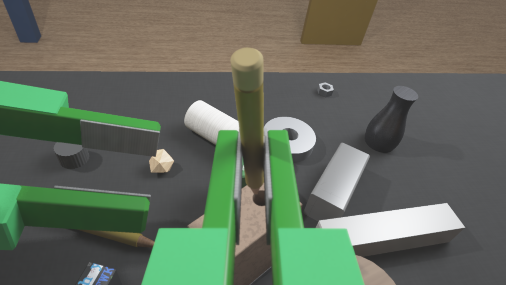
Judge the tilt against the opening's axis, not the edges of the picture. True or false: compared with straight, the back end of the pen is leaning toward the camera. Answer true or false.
true

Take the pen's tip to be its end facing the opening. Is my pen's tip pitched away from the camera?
Yes.

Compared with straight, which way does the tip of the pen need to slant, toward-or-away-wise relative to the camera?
Toward the camera

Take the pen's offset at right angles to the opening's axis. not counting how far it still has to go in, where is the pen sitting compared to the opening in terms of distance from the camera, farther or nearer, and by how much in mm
nearer, 2.8 mm

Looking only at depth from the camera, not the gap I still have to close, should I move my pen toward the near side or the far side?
Toward the far side.

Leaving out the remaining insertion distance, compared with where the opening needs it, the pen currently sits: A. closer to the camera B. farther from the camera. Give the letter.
A

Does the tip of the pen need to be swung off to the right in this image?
No.

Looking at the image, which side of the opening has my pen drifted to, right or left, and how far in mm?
Left, 3.2 mm
